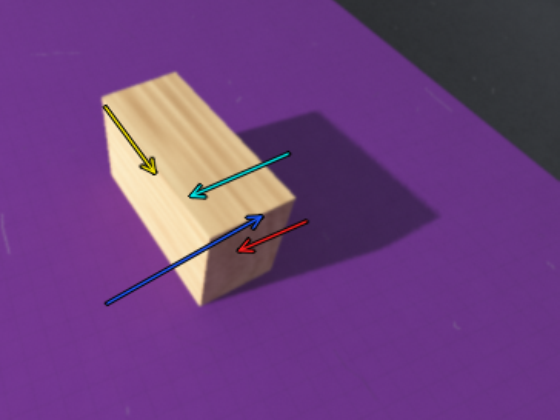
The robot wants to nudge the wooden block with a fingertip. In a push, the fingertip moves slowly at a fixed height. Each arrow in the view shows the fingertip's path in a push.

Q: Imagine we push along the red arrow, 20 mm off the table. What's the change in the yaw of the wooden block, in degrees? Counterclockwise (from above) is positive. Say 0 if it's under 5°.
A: -23
